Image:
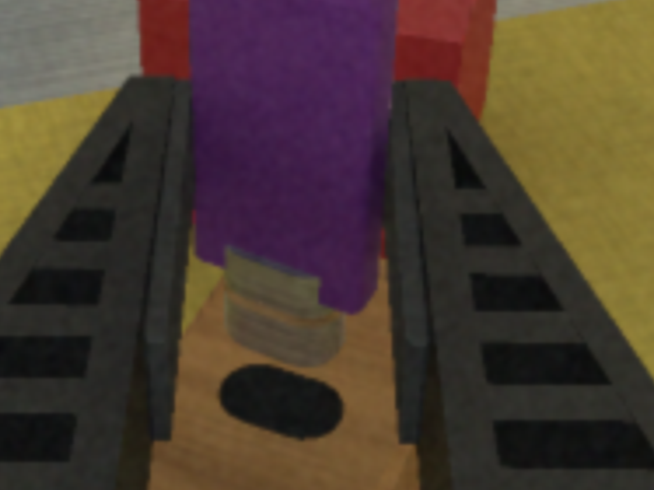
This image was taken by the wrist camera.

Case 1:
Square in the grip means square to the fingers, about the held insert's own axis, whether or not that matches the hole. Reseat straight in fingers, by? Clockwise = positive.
-27°
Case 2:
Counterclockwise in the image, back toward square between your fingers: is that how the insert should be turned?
Yes
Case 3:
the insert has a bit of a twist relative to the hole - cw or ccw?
cw
